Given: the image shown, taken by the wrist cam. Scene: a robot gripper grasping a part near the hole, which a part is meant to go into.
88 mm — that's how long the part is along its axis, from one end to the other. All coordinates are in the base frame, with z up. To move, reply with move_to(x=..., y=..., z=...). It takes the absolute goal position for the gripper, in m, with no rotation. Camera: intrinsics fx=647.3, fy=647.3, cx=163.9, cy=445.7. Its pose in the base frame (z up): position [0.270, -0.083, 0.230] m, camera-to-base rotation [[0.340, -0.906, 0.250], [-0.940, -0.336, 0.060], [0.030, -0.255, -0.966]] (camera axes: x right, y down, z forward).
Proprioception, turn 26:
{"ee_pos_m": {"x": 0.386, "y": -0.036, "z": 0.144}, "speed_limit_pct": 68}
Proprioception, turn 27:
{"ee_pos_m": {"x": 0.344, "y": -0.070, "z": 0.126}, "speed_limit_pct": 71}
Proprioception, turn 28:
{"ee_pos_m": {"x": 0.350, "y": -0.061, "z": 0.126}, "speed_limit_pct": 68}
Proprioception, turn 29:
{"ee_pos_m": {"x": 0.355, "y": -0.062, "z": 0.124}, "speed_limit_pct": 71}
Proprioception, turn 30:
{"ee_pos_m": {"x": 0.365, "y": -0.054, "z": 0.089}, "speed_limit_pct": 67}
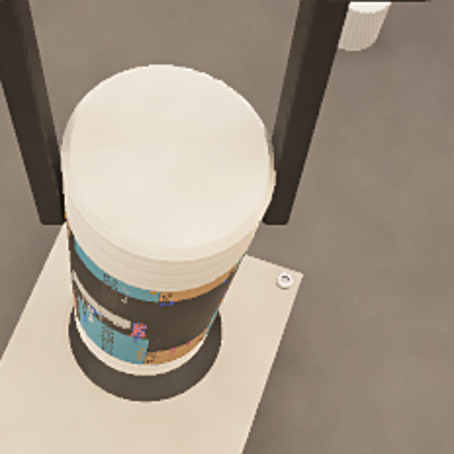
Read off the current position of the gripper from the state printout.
{"x": 0.365, "y": -0.054, "z": 0.089}

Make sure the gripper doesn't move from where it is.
move_to(x=0.365, y=-0.054, z=0.089)
